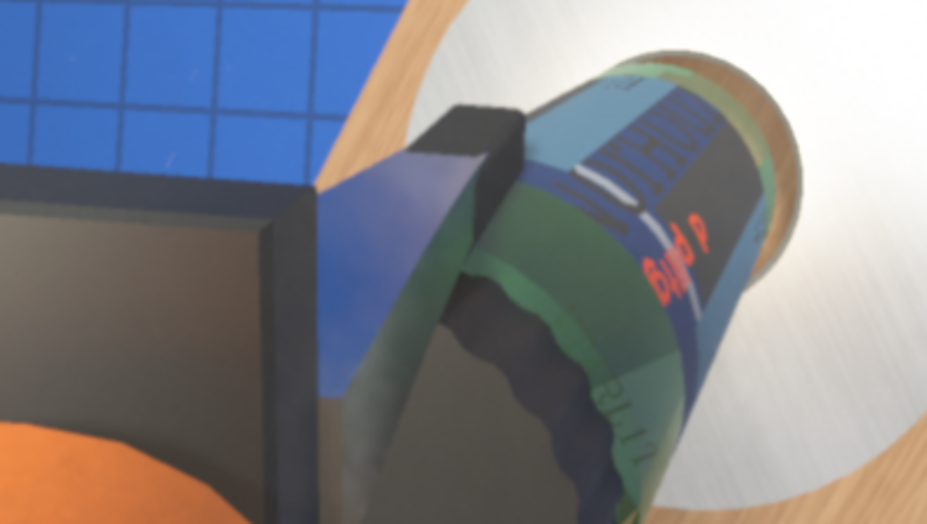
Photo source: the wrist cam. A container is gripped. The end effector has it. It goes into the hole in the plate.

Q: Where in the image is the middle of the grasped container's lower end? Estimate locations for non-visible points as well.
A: (655, 182)
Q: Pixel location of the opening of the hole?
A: (673, 179)
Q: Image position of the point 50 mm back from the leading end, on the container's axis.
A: (588, 257)
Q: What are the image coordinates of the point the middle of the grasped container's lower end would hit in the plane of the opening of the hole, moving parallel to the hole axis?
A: (667, 177)
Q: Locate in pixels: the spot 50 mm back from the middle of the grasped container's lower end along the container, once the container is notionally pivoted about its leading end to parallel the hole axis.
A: (591, 205)
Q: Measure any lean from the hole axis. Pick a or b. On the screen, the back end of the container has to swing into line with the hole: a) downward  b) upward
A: b
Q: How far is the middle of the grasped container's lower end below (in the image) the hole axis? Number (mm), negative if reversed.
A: -0.3
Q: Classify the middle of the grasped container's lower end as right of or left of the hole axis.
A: Left
